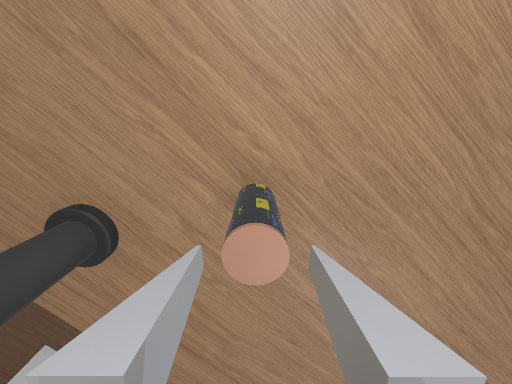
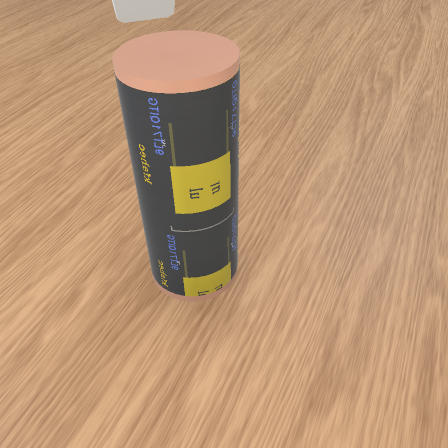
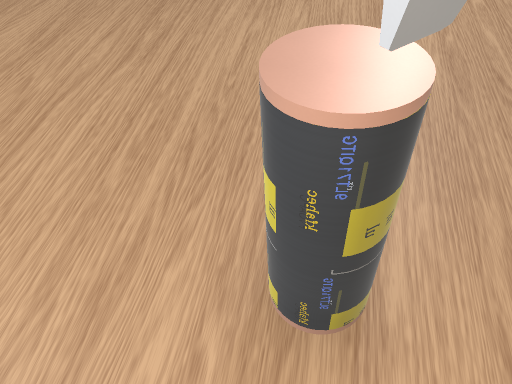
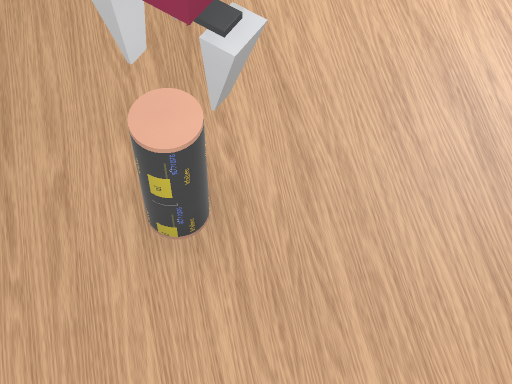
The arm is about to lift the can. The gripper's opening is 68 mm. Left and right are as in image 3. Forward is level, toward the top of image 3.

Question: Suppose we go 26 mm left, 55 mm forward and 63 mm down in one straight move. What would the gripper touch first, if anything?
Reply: The can
